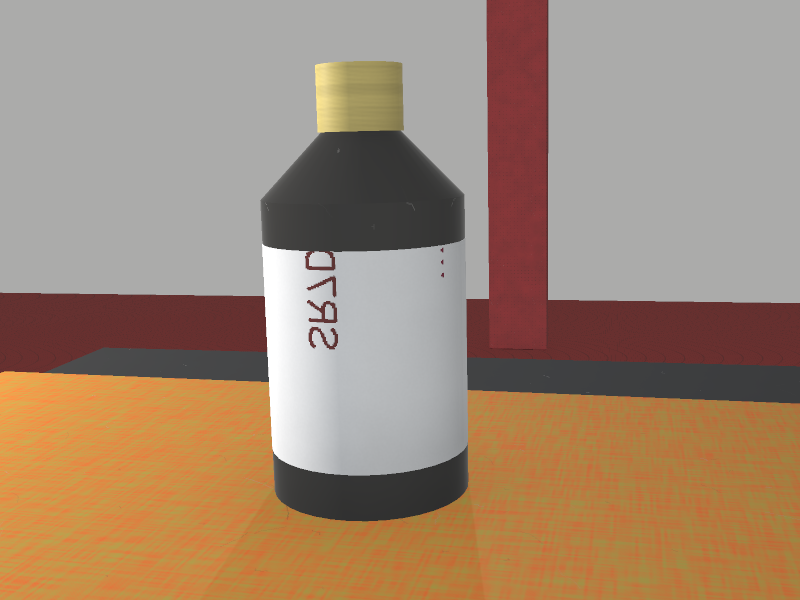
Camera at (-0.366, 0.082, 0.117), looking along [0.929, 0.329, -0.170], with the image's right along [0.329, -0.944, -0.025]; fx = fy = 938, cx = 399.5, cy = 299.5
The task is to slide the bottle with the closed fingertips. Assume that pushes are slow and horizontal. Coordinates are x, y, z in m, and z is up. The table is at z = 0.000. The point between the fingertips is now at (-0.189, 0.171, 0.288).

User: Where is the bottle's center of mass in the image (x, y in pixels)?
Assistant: (366, 319)

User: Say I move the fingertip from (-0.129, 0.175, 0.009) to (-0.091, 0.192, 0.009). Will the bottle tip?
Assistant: No.
